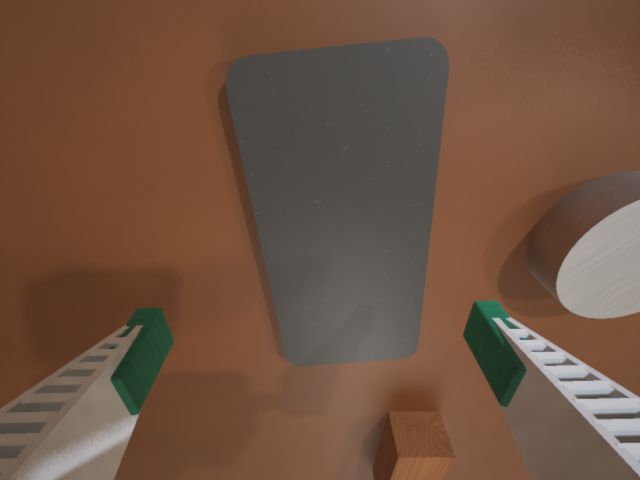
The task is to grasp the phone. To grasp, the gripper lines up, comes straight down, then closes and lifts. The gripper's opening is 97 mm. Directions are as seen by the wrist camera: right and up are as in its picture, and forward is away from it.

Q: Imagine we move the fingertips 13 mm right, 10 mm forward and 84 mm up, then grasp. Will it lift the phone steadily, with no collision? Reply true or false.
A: true

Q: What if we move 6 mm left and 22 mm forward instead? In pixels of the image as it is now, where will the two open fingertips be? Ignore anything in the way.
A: (180, 309) and (424, 304)

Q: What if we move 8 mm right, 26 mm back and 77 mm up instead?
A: (149, 34) and (553, 29)

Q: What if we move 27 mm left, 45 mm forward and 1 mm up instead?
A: (158, 296) and (364, 292)
